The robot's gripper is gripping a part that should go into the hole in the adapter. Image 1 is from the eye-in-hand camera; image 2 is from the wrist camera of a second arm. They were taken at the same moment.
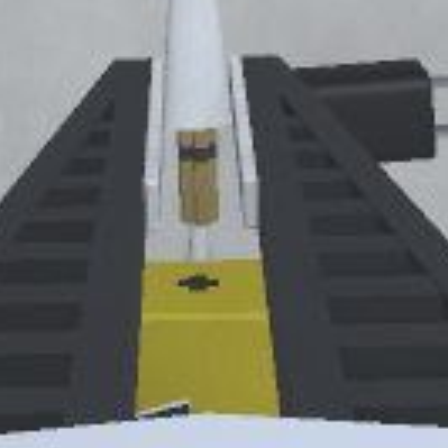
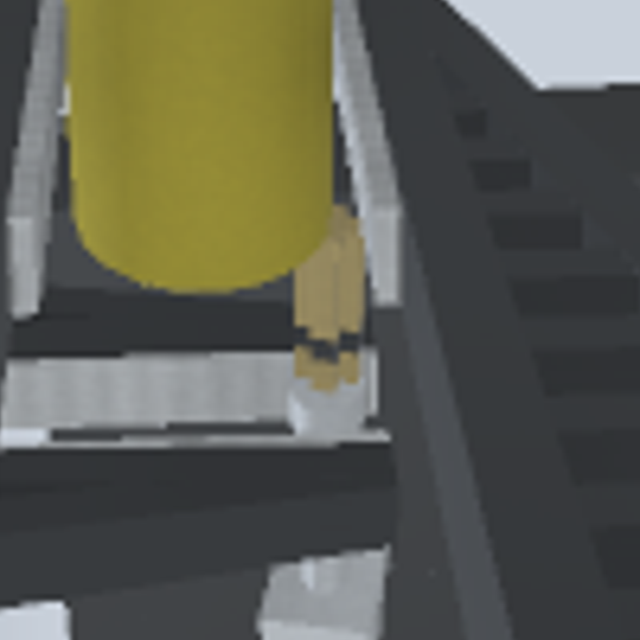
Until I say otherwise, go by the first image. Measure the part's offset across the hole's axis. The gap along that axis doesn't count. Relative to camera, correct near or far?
Near
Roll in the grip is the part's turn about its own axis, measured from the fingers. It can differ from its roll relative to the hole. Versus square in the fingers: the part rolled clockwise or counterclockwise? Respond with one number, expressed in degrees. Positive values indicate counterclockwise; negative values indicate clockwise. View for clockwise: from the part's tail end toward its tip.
+15
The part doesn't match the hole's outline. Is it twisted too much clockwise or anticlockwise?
anticlockwise
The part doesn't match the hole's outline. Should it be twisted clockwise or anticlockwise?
clockwise
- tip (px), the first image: (199, 220)
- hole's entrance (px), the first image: (197, 283)
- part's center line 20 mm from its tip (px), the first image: (193, 40)
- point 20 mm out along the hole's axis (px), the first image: (191, 96)
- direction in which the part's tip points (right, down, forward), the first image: [0.04, 0.98, 0.17]
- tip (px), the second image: (330, 222)
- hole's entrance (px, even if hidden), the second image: (207, 172)
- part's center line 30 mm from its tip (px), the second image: (326, 617)
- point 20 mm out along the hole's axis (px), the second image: (210, 446)
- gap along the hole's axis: 4.1 mm
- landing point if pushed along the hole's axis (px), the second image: (330, 164)
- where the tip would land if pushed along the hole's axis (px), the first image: (200, 256)
